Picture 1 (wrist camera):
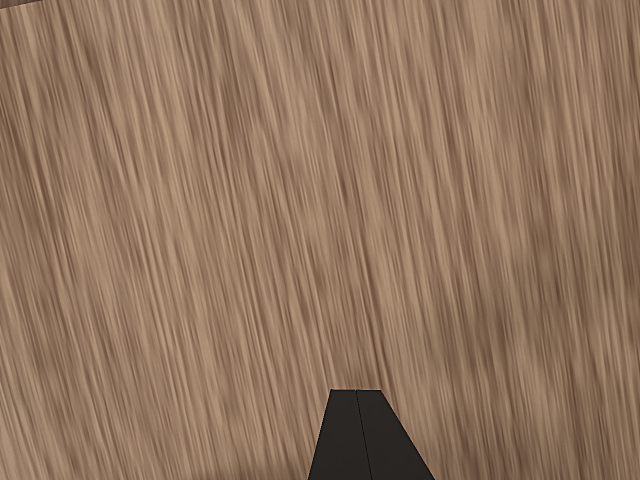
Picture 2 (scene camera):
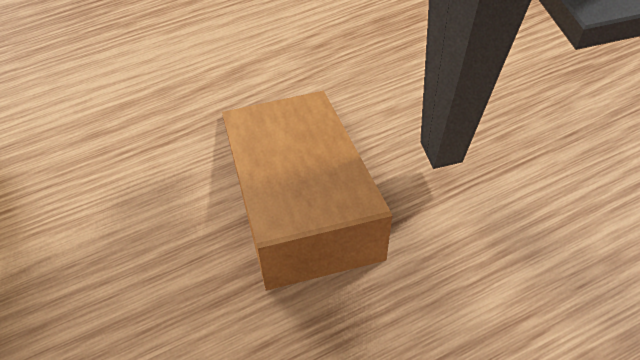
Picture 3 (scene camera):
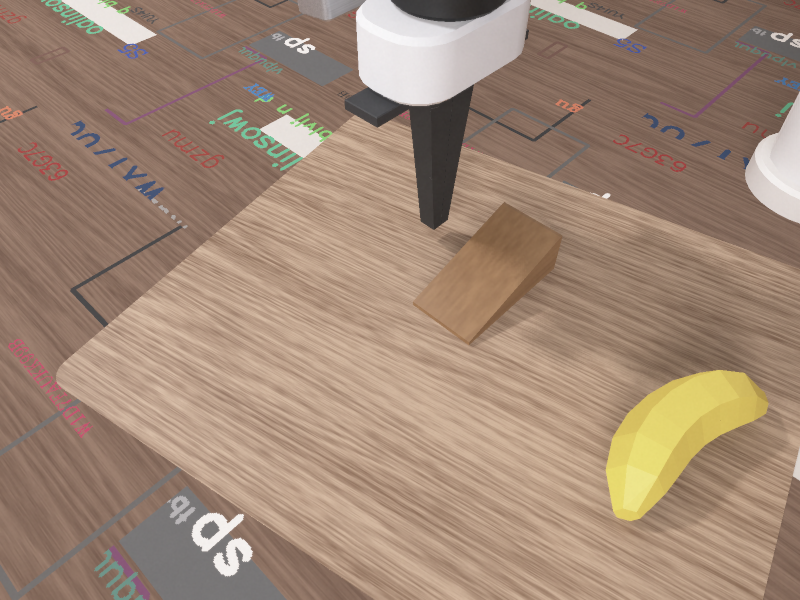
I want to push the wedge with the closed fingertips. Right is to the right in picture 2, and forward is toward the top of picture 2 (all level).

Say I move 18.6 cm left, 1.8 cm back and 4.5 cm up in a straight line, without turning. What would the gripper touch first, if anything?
The wedge
